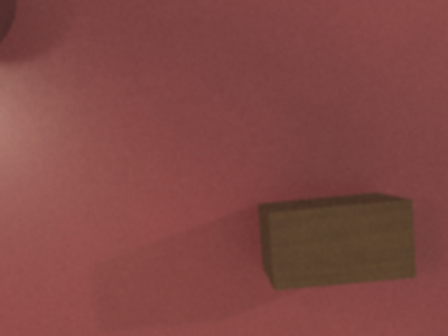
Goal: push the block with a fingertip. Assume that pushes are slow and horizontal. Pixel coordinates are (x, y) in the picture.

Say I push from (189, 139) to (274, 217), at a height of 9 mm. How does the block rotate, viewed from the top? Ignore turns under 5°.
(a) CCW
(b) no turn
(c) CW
a
